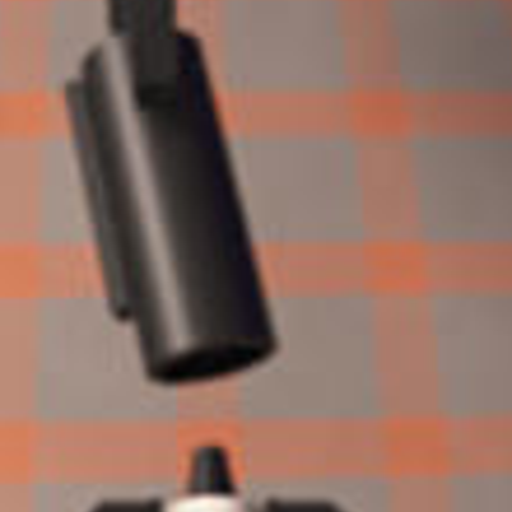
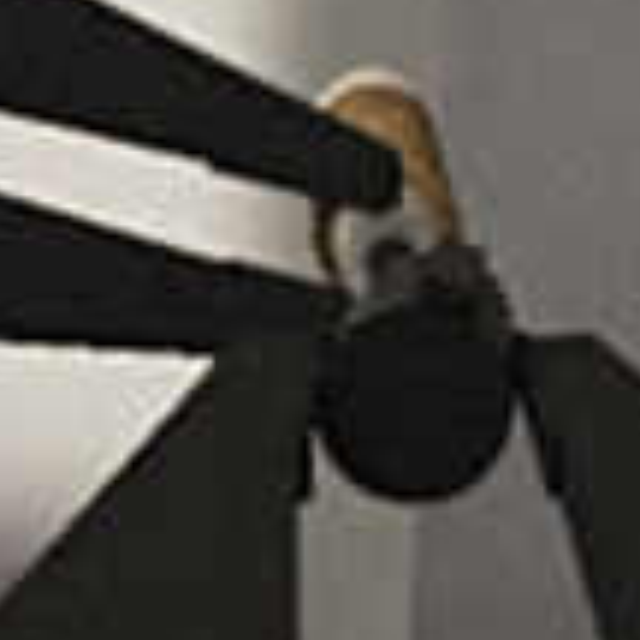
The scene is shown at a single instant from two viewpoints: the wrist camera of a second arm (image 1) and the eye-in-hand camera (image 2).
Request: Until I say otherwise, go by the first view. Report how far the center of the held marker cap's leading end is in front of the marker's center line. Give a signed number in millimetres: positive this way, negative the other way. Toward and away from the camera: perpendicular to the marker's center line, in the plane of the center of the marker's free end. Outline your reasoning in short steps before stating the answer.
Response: The first view: leading end at (212, 363), marker at (209, 450)
The second view: leading end at (435, 329), marker at (393, 281)
Let g be the gap along the axis, d the offset away from the first view's camera, and s the offset to the right in the first view
s ≈ 1.0 mm
In the first view it looks 10.0 mm out along the axis: 0.94 g - 0.33 d = 10.0
In the second view it looks 3.5 mm across the axis (right is positive): 0.97 d - 0.26 s = 3.5
Solving: g = 12.0 mm, d = 3.9 mm
Answer: -3.9
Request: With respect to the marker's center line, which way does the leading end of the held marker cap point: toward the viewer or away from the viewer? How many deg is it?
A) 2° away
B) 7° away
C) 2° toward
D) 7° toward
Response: B
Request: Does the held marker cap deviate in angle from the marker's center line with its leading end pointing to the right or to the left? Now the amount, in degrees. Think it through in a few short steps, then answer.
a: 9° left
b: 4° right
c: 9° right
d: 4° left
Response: Leading end at (212, 363)
30 mm back along its center line: (159, 136)
If it were straight, that would be at (198, 145)
The difference has a component of 38.0 px to the left
At about 7.98 px/mm, that's 38.0 / 7.98 = 4.8 mm
Its rear end leans asin(4.8 / 30) = 9° that way, so its leading end points to the right
Answer: c
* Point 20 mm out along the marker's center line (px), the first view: (199, 288)
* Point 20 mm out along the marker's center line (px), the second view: (401, 342)
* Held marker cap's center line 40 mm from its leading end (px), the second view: (413, 403)
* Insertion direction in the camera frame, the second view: [-0.02, -0.18, 0.98]
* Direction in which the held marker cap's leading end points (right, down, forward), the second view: [0.09, -0.01, 1.00]
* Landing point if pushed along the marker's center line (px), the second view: (428, 294)
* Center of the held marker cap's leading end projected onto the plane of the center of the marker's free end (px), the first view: (218, 460)
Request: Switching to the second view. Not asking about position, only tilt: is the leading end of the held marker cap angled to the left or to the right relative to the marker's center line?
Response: Right
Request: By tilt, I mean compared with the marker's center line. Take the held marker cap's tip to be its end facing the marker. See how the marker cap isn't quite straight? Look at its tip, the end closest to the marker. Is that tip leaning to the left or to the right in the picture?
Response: Right
